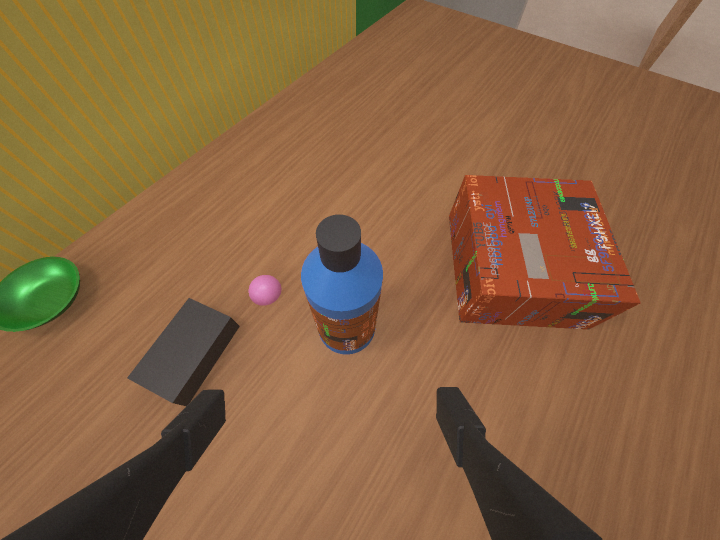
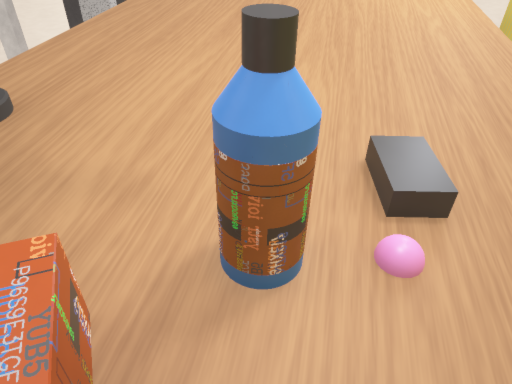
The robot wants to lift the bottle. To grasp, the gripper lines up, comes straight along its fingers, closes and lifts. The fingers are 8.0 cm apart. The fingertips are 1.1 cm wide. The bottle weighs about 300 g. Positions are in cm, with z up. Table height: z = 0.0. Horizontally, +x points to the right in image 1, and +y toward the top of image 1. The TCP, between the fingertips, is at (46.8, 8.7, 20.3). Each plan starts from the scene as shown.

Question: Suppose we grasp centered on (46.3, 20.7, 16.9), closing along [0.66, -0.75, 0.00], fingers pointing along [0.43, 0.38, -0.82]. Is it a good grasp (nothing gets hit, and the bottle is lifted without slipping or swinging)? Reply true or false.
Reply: true

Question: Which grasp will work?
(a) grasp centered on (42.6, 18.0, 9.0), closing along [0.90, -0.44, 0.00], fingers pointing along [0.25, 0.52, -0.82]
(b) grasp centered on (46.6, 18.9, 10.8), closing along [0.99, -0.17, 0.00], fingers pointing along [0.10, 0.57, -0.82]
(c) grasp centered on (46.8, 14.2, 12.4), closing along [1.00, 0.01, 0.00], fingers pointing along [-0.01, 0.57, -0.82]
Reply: (b)

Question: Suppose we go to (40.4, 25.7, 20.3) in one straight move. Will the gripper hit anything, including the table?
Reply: No
